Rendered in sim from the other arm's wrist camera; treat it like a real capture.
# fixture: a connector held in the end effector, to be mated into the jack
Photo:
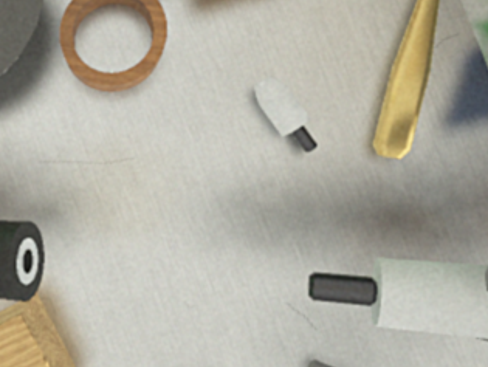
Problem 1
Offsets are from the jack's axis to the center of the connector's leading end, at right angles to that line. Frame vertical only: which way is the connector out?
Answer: Toward the bottom

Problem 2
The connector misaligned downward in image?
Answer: Yes

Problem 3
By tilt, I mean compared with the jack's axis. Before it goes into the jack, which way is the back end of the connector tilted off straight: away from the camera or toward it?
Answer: The back end is tilted 4° away from the camera.

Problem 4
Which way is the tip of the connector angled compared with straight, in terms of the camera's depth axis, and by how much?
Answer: Toward the camera, 4°
